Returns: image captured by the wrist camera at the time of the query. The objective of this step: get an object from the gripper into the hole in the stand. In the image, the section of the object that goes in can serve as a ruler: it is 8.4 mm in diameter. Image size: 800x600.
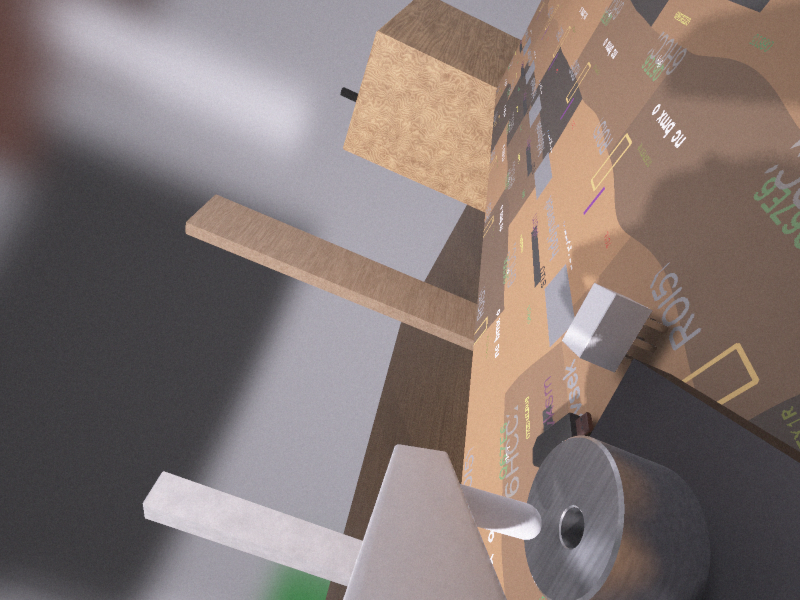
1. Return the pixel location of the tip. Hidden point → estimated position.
[538, 524]
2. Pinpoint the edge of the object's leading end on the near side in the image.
[542, 526]
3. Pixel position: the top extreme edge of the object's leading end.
[539, 516]
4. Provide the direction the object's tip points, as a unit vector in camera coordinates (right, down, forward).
[0.92, 0.34, 0.18]
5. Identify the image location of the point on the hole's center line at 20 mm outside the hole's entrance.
[496, 499]
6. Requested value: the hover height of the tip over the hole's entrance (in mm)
3.7 mm
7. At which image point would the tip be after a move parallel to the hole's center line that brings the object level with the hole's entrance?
[551, 529]
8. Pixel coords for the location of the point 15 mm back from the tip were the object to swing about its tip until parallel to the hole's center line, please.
[485, 505]
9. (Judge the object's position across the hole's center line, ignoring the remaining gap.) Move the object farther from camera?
No
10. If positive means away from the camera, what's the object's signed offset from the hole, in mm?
+8.1 mm
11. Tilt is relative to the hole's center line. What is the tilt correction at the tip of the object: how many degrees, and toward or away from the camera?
4° toward the camera
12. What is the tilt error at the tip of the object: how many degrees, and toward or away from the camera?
4° away from the camera
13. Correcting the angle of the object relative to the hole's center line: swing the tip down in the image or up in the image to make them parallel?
Down
